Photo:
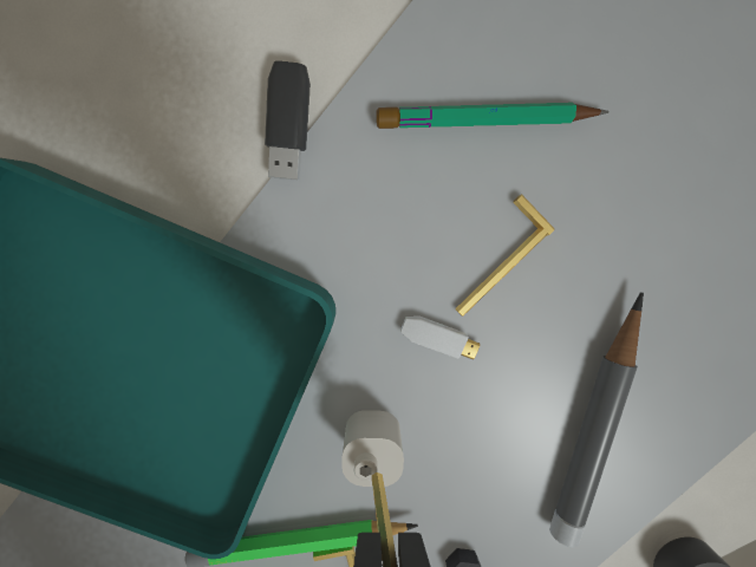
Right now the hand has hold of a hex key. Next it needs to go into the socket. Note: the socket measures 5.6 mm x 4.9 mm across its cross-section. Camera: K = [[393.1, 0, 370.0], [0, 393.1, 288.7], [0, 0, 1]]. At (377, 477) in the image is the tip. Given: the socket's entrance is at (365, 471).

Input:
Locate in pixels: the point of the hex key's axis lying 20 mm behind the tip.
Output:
(382, 514)

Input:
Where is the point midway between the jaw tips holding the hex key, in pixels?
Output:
(389, 540)

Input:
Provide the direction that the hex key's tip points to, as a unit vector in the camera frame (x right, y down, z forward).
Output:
[-0.08, -0.19, 0.98]

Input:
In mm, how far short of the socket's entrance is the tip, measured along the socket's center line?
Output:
2.6 mm

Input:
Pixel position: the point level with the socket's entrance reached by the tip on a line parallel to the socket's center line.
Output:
(376, 472)

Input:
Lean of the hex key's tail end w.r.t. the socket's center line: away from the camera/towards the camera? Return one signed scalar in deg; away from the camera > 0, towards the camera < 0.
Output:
+0.3

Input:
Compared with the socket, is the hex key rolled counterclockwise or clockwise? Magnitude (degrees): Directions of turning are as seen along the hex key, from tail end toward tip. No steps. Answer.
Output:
2.0 degrees counterclockwise

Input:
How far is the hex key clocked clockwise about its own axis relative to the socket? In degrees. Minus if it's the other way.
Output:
-2.0

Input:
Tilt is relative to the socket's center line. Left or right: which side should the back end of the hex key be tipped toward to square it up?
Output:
Left

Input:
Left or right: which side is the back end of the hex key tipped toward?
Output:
Right

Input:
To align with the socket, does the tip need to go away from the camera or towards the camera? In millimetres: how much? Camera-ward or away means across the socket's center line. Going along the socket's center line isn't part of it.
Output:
0.7 mm towards
